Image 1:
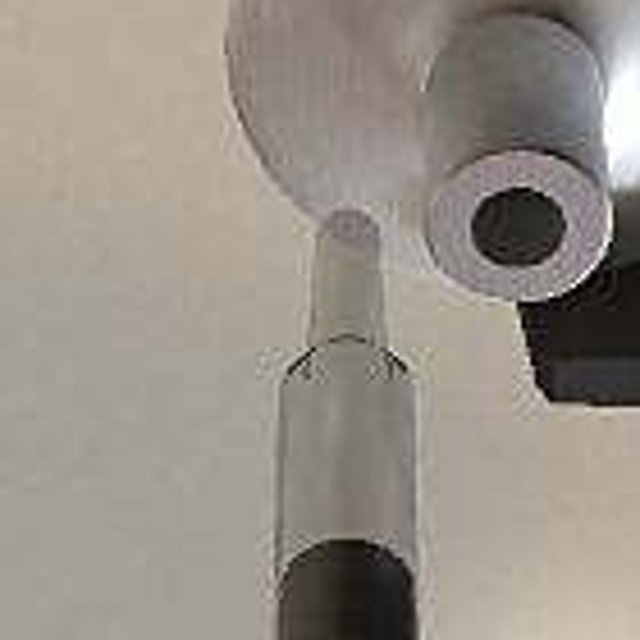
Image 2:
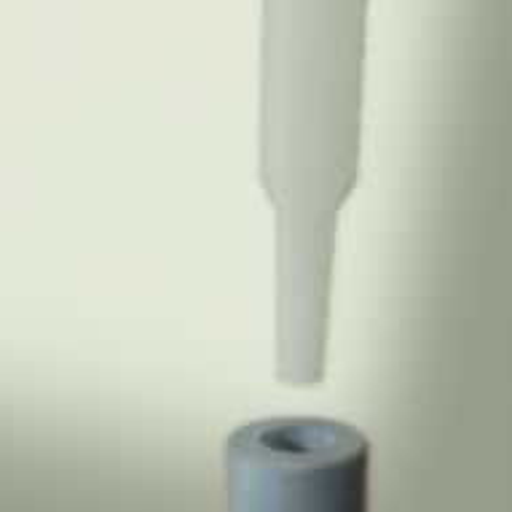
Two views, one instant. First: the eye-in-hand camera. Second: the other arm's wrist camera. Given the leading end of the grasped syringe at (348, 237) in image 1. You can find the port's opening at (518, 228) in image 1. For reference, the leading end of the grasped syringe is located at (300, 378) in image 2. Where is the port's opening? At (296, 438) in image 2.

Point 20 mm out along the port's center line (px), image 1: (524, 408)
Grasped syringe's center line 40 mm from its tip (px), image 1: (347, 611)
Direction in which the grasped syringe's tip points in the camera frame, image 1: [0.00, -0.72, 0.69]
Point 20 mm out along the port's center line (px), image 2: (296, 212)
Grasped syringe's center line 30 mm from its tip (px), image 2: (312, 44)
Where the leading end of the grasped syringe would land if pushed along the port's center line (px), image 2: (300, 395)
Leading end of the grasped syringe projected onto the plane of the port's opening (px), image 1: (348, 222)
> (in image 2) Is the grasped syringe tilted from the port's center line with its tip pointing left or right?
Left
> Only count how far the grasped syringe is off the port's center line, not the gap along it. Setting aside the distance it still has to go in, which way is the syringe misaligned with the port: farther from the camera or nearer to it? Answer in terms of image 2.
Farther
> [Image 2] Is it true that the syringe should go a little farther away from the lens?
No
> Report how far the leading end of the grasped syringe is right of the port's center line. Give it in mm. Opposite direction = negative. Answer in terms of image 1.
-11.8
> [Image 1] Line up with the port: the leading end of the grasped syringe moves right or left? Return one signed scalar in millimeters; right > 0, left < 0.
11.8
